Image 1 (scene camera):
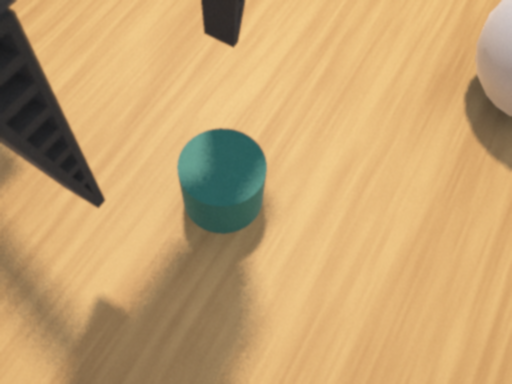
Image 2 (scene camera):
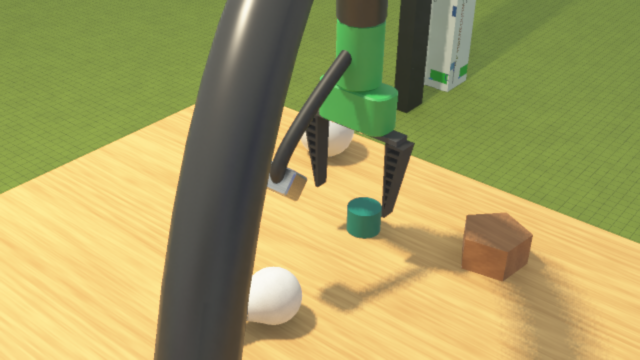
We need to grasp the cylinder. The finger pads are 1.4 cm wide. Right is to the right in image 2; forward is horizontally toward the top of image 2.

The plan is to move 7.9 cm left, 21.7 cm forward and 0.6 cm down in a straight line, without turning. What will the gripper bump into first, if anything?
The ball
